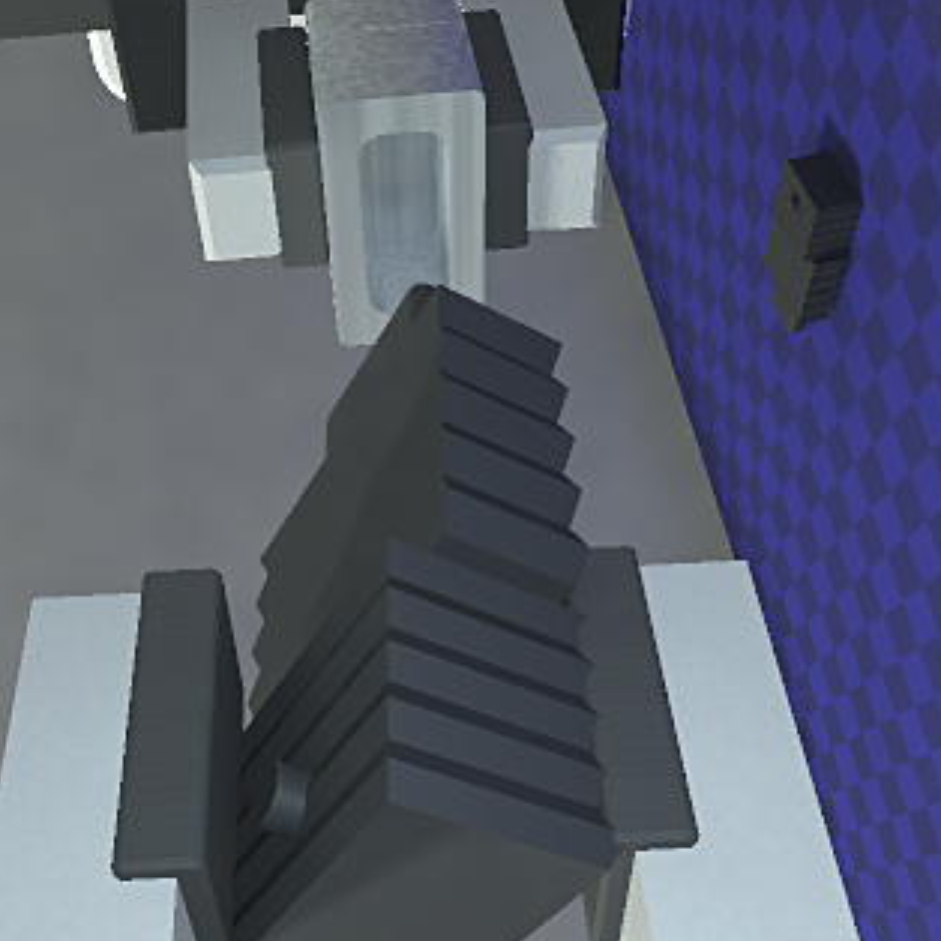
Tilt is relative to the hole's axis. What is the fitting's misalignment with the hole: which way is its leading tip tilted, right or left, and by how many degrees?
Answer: Right, 5 degrees
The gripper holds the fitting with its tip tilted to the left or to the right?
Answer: The tip is tilted to the right.
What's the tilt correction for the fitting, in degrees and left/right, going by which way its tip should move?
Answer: 5° left
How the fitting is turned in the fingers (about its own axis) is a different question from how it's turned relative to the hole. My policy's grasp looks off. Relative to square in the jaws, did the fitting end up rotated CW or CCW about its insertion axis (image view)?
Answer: CW
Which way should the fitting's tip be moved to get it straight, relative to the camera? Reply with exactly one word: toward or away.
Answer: toward
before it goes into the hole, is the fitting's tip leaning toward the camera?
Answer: no
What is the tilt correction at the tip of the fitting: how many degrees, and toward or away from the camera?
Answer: 2° toward the camera
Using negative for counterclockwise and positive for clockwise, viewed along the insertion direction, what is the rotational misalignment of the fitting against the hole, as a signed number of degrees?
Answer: +31°
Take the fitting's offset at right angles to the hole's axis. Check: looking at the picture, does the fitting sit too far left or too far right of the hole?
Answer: Too far left
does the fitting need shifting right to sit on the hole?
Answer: yes
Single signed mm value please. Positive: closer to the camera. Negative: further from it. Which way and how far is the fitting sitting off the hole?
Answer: 4.4
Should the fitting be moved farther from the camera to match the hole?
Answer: Yes
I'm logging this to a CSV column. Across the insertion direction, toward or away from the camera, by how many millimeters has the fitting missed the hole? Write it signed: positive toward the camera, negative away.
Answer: 4.4
